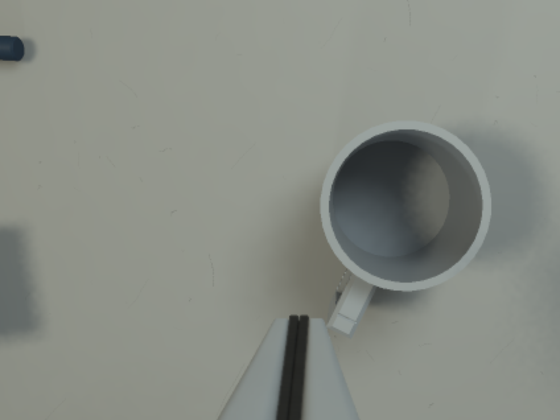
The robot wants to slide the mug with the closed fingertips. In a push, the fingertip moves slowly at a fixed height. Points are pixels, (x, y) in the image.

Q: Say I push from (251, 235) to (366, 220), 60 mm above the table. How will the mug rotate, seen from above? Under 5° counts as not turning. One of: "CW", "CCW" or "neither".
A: neither
